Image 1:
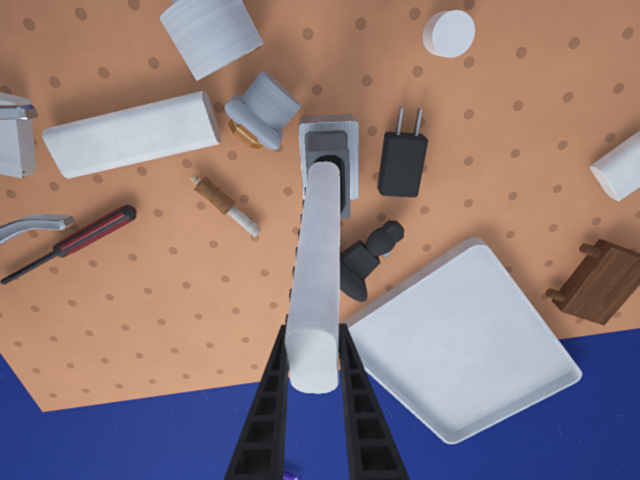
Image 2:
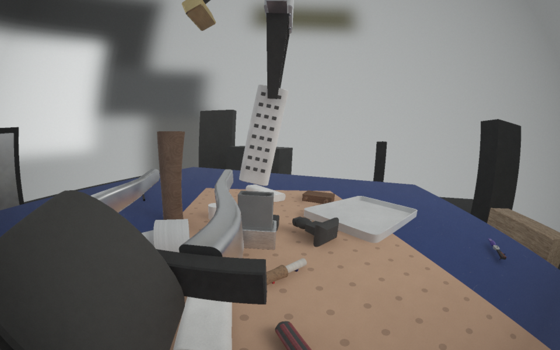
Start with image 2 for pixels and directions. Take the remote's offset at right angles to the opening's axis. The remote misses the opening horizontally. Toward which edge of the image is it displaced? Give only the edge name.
left
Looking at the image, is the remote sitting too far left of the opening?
Yes
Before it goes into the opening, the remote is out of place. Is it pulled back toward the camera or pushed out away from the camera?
Pulled back
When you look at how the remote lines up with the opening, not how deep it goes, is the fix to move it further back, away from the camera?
Yes
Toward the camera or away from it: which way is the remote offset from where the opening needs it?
Toward
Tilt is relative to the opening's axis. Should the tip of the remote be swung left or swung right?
It should be swung right.
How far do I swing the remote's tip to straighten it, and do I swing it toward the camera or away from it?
5°, toward the camera
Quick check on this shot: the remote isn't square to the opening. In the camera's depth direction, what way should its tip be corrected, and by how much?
Toward the camera, 5°
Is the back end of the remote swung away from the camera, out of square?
No
